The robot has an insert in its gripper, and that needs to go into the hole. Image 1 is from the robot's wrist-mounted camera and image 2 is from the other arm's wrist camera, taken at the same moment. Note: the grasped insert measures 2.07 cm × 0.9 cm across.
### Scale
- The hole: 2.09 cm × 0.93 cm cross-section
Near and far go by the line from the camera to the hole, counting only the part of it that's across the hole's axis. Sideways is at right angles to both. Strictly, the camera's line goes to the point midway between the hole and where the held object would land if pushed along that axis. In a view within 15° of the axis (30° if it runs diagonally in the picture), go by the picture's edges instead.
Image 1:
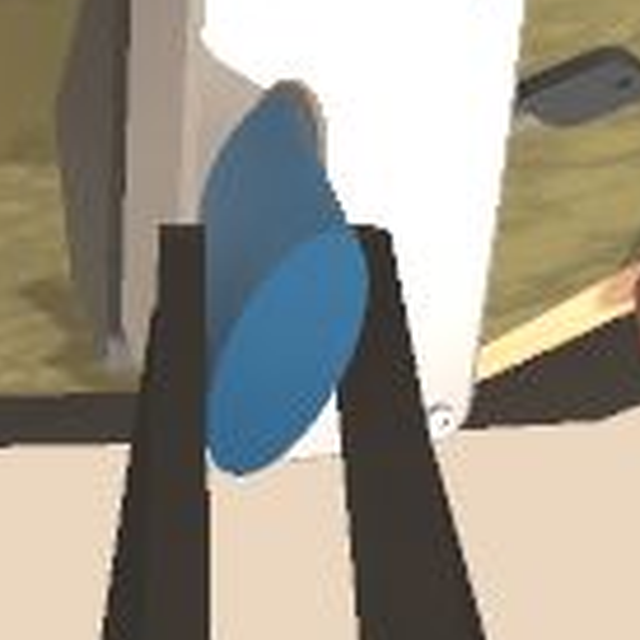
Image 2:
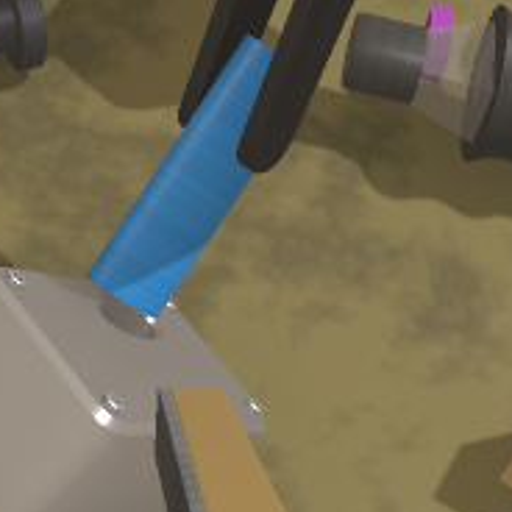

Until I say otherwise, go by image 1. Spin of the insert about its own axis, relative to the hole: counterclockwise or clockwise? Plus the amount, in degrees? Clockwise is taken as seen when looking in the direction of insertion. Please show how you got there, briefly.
Across its tip, its midline runs from [213, 165] to [284, 196]
Matched to the hole, that would run from [209, 179] to [288, 181]
So it's rolled about 23° clockwise
Answer: clockwise, 23°
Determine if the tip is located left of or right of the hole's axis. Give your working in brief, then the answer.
Tip at [249, 180], hole at [283, 171]
Gap along the axis ≈ 1.4 mm
Pushed straight in, it lands at [245, 176]
Its miss has a component of 37.7 px left
Scale that way ≈ 8.44 px/mm
Offset = 37.7 / 8.44 = 4.5 mm
Answer: left
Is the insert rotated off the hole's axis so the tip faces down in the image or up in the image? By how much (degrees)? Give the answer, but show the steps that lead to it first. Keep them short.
Tip at [249, 180]
50 mm back along its center line: [279, 324]
If it were straight, that would be at [412, 405]
The difference has a component of 87.7 px up in the image
At about 10.77 px/mm, that's 87.7 / 10.77 = 8.1 mm
Its back end leans asin(8.1 / 50) = 9° that way, so its tip points down in the image
Answer: down, 9°
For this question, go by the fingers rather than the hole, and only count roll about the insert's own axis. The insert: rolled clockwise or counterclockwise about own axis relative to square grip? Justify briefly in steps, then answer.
Across its tip, its midline runs from [213, 165] to [284, 196]
Square in the fingers, that would run from [209, 180] to [288, 181]
So it's rolled about 24° clockwise
Answer: clockwise
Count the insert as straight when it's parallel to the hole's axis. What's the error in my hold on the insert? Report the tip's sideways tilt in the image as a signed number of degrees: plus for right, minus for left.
13°
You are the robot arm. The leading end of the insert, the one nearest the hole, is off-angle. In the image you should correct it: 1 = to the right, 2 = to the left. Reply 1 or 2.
2
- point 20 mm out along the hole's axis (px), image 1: [340, 242]
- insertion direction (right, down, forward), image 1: [-0.24, -0.39, 0.89]
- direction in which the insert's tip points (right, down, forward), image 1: [-0.02, -0.24, 0.97]
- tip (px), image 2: [121, 298]
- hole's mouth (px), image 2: [131, 319]
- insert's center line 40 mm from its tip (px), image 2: [232, 132]
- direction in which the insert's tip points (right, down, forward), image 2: [-0.55, 0.83, 0.12]
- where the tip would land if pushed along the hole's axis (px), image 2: [117, 303]
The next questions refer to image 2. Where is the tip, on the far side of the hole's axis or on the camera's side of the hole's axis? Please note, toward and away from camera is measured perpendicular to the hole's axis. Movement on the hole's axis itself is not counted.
far side
